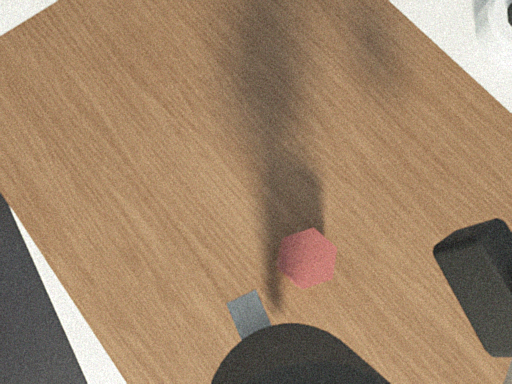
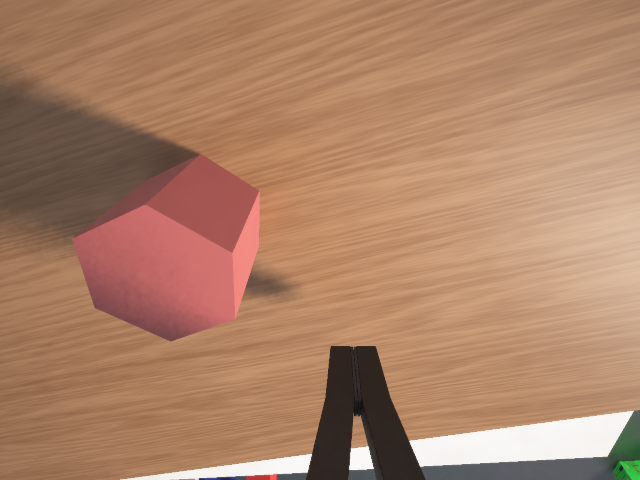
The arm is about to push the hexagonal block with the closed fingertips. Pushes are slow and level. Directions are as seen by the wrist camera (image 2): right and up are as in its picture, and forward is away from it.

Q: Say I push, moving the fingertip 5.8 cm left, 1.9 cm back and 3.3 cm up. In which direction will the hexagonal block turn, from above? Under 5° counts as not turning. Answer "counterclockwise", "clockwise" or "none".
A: clockwise

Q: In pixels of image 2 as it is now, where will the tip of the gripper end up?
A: [183, 274]

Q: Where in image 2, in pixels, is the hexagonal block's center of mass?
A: [186, 242]

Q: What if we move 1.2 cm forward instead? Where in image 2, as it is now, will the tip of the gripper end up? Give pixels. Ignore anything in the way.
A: [350, 344]

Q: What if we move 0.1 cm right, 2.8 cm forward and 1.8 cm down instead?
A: [349, 371]

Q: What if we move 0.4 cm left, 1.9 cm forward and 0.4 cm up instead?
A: [338, 329]
